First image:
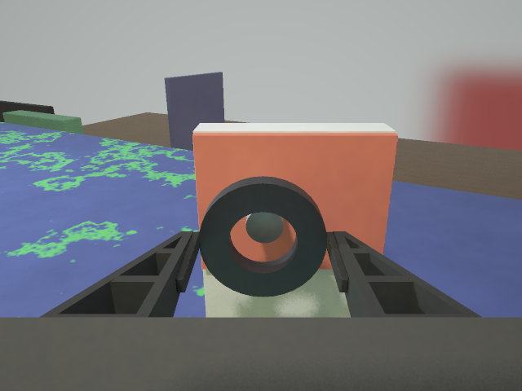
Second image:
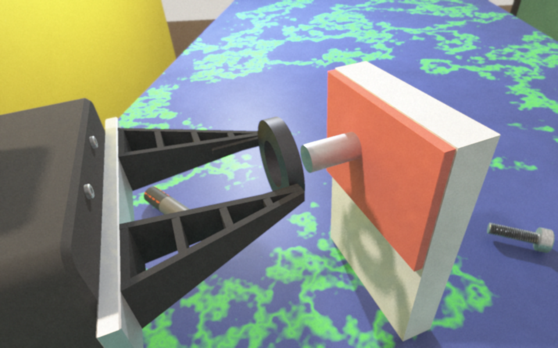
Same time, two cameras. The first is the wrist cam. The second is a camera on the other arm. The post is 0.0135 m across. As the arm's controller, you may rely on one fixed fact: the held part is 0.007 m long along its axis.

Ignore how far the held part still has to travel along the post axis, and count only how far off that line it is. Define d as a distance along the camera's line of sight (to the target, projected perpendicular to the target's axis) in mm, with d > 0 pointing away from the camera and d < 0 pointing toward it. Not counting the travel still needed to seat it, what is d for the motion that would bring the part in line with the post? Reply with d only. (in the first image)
2.1

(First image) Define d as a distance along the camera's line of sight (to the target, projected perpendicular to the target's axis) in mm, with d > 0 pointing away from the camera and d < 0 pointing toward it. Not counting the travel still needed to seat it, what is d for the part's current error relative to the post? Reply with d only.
-2.1

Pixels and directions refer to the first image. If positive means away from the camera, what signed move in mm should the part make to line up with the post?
+2.1 mm
